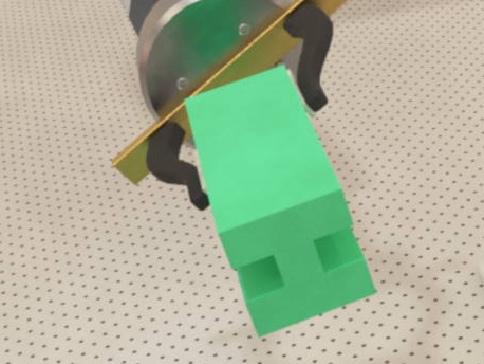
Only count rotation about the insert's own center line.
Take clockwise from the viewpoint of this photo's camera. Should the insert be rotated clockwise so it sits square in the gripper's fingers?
No

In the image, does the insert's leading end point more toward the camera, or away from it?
Toward
